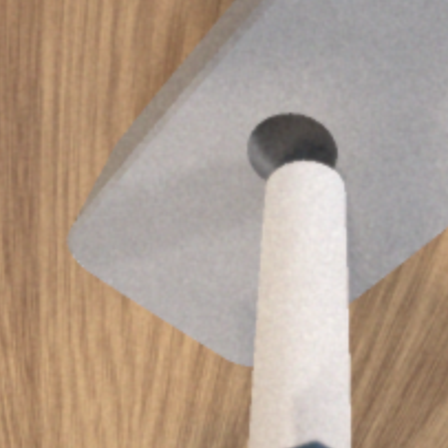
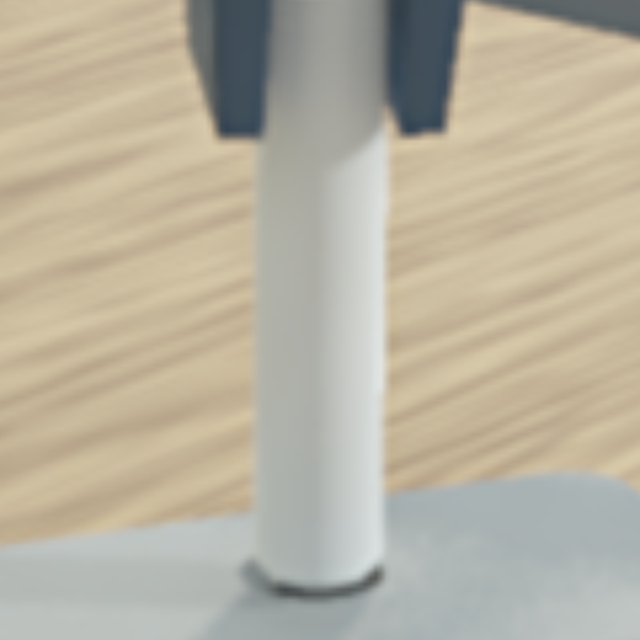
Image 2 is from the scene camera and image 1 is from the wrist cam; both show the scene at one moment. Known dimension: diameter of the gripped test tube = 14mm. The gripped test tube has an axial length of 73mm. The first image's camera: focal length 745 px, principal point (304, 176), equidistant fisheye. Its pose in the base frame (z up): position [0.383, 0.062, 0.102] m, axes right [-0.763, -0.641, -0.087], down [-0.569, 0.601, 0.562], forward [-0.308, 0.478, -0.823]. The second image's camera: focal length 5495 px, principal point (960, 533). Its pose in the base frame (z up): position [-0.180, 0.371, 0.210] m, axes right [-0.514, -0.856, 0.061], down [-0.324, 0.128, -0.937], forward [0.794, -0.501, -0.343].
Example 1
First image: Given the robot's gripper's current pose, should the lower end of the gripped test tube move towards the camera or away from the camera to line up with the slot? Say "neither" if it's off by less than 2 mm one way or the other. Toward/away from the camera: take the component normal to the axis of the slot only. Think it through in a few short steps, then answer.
The first image: tip at (305, 186), slot at (292, 152)
The second image: tip at (316, 558), slot at (311, 573)
Let g be the gap along the axis, d the offset away from the first image's camera, and s the offset to the right in the first image
s ≈ 3.3 mm
In the first image it looks 5.4 mm out along the axis: 0.54 g + 0.84 d - 0.02 s = 5.4
In the second image it looks 1.6 mm out along the axis: 0.94 g - 0.3 d - 0.19 s = 1.6
Solving: g = 3.7 mm, d = 4.1 mm
Final answer: Towards

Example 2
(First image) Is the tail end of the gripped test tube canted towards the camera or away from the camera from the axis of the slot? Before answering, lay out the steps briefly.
Tip at (305, 186)
30 mm back along its center line: (302, 326)
If it were straight, that would be at (287, 302)
The difference has a component of 23.8 px away from the camera
At about 4.68 px/mm, that's 23.8 / 4.68 = 5.1 mm
Its tail end leans asin(5.1 / 30) = 10° that way, so its tip points towards the camera
Final answer: Away

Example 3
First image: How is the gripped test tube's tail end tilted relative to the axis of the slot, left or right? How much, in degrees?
Right, 5°

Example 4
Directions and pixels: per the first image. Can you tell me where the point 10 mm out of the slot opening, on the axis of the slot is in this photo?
(286, 184)

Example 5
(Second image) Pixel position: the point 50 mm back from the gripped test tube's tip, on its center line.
(319, 159)

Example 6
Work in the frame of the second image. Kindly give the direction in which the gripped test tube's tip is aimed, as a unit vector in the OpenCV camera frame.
[-0.07, 0.85, 0.52]

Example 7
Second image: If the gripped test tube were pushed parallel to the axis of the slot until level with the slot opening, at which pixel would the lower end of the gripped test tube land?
(315, 590)

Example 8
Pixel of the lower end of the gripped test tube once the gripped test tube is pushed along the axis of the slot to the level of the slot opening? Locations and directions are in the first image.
(307, 174)

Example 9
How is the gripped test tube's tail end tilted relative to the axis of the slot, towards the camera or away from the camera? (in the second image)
Towards

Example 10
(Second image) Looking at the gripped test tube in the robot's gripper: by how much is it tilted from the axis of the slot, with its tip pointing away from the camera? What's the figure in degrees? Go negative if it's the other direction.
+11

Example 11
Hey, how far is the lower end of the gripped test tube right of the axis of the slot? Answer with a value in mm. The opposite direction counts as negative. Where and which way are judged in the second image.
+0.5
